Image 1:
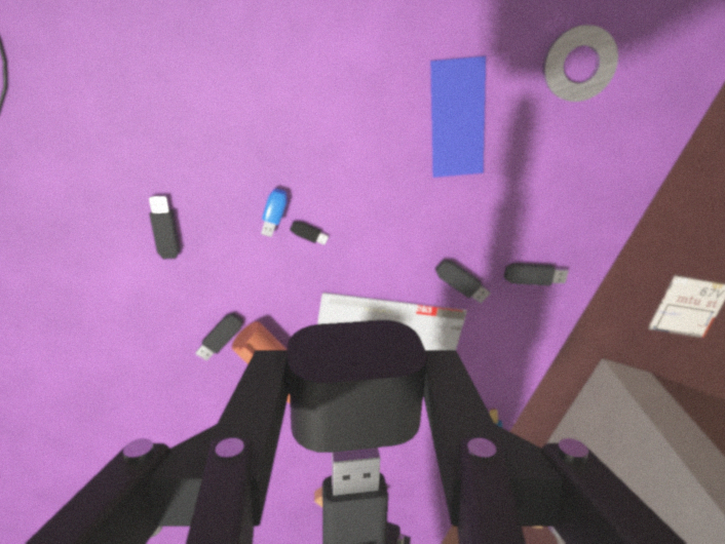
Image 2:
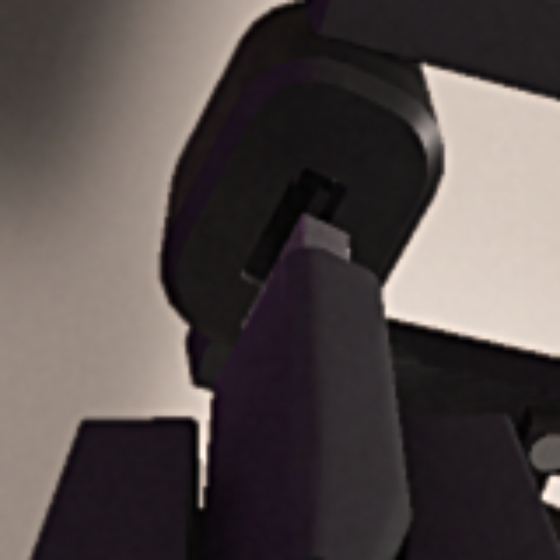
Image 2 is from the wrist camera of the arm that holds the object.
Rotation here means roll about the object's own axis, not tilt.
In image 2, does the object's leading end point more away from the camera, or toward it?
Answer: Away
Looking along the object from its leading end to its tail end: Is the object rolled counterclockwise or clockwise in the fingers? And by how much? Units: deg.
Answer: Counterclockwise, 27°
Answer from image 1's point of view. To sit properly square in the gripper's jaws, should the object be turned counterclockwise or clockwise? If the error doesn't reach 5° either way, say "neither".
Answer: Clockwise
